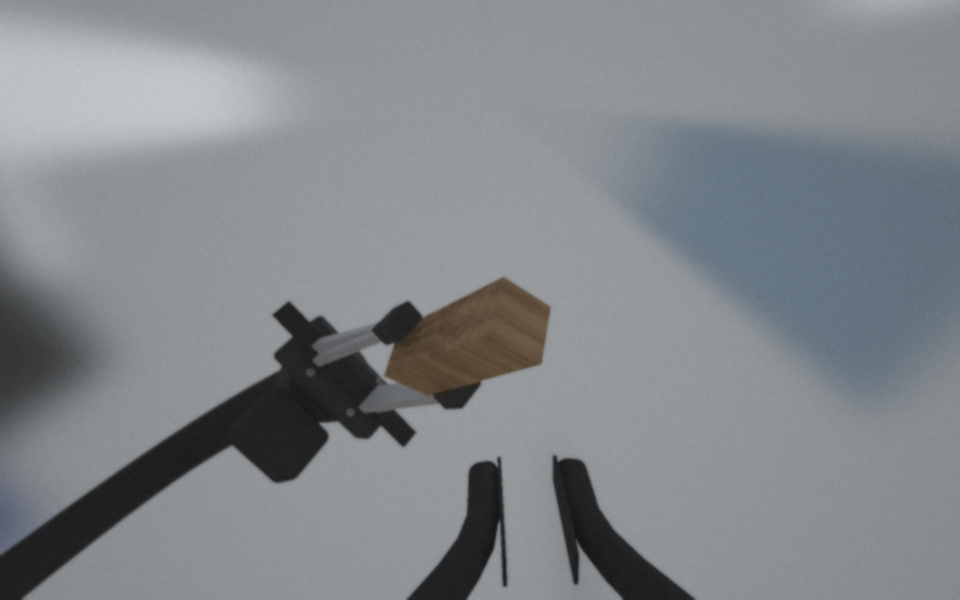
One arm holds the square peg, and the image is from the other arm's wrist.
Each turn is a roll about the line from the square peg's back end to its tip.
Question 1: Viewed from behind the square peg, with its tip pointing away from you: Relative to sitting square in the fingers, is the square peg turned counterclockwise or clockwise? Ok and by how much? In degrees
clockwise, 23 degrees
